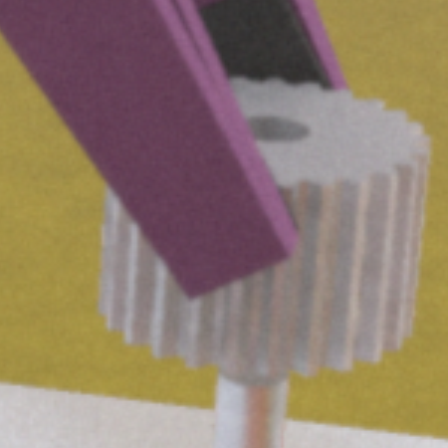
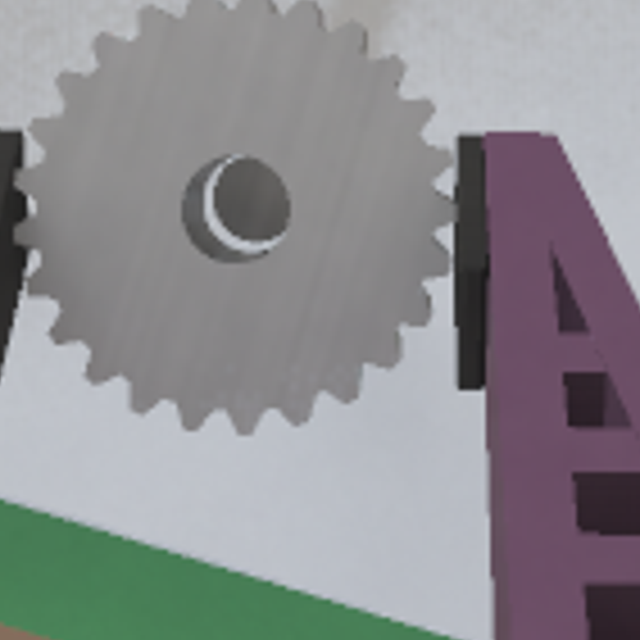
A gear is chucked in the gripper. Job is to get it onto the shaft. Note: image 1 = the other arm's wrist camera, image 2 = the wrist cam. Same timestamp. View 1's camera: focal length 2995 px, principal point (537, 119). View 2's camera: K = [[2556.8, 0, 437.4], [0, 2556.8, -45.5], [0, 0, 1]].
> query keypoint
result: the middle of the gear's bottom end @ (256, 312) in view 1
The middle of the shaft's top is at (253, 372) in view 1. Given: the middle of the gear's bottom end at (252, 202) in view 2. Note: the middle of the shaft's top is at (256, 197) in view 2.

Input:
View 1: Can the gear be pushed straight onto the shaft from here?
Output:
Yes. It's lined up and straight, so push it straight on.
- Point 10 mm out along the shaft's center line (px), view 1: (262, 261)
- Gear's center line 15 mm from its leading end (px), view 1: (270, 142)
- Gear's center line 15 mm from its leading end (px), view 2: (237, 209)
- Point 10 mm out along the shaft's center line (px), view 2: (248, 201)
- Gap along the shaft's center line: 5.4 mm
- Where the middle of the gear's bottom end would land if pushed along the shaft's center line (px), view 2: (256, 200)
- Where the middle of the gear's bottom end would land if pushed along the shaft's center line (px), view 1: (251, 372)

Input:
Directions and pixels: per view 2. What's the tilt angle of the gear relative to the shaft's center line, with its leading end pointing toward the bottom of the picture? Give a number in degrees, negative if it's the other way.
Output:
0
